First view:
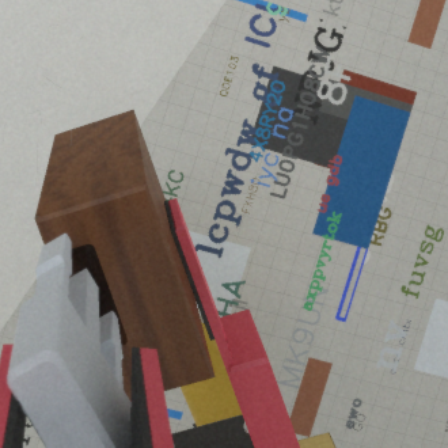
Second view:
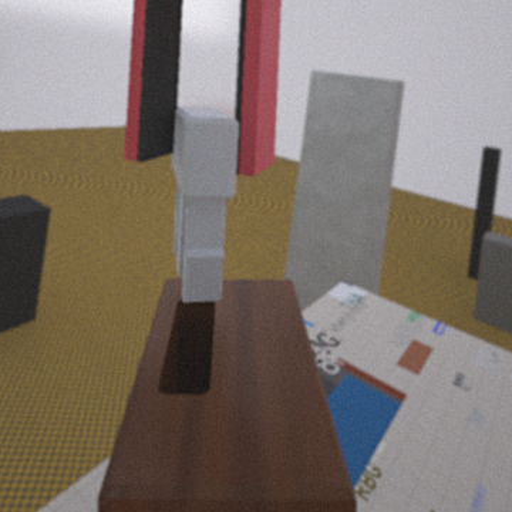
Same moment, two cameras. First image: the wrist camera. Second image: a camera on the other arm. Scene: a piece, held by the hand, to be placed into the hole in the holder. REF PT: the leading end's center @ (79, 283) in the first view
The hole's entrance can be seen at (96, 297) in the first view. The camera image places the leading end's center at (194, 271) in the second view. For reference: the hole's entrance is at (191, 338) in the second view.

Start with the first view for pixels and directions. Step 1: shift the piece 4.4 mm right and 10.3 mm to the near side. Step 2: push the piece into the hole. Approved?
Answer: No. That move goes the wrong way. Swing the piece's rear end 2° left and 2° to the far side, pivoting on its leading end. Roll it 11° clockwise, as seen from its rear end. Move the piece 4.4 mm right and 10.3 mm to the far side. Then guide it straight in.
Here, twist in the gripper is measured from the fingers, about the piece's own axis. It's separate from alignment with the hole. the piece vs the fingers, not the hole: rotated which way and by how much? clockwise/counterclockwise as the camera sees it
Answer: counterclockwise, 32°
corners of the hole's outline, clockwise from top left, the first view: (62, 251), (92, 242), (129, 343), (99, 352)
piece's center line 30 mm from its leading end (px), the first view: (76, 412)
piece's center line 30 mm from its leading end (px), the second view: (201, 135)
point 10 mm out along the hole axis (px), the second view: (191, 286)
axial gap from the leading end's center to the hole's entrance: 7.8 mm
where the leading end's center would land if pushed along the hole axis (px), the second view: (194, 307)
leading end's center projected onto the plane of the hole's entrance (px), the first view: (81, 260)
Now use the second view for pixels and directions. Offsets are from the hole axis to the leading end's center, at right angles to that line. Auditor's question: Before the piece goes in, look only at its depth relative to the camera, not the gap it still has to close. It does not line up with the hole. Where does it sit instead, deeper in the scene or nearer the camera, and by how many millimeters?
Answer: Deeper in the scene, 11.2 mm
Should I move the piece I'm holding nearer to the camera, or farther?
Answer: I should move it nearer.
